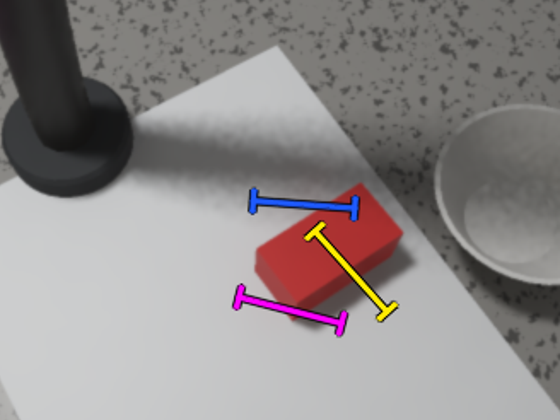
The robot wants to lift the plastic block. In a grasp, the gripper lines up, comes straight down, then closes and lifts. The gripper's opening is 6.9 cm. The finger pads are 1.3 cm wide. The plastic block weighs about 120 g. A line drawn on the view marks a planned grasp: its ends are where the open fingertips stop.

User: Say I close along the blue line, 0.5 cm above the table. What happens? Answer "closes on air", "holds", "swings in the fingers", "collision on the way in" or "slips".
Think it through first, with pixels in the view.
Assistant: Open fingertips: (253, 200) and (354, 208)
Way in: a finger hits the plastic block at (363, 194).
Answer: collision on the way in
